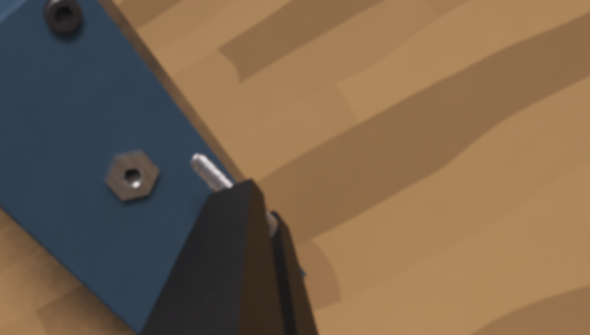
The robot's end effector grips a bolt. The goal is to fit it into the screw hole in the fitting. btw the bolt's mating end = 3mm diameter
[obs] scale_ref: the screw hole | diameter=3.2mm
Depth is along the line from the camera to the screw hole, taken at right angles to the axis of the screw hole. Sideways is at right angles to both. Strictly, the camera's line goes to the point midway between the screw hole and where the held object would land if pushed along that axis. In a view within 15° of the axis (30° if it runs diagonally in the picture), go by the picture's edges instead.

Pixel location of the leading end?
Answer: (198, 161)
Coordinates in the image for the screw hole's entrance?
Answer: (133, 177)
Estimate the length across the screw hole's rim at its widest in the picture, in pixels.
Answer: 18
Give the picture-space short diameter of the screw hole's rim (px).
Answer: 15
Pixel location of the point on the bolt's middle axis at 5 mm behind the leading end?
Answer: (210, 174)
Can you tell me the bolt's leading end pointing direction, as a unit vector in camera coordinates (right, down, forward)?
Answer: [-0.38, -0.51, 0.77]
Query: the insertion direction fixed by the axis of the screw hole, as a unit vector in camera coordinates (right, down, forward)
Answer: [-0.32, -0.54, 0.78]
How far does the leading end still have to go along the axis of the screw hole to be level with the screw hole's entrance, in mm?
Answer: 11.1 mm
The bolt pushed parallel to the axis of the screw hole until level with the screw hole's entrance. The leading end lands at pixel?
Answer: (177, 133)
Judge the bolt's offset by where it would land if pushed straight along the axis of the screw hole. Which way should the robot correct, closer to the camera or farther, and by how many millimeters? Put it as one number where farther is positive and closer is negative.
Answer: +2.5 mm
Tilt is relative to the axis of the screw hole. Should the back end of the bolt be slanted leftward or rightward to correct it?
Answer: It should be slanted leftward.
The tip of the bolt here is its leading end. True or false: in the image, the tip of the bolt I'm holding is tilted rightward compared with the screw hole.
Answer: False
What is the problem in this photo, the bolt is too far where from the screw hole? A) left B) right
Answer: B
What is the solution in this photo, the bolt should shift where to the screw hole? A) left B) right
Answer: A
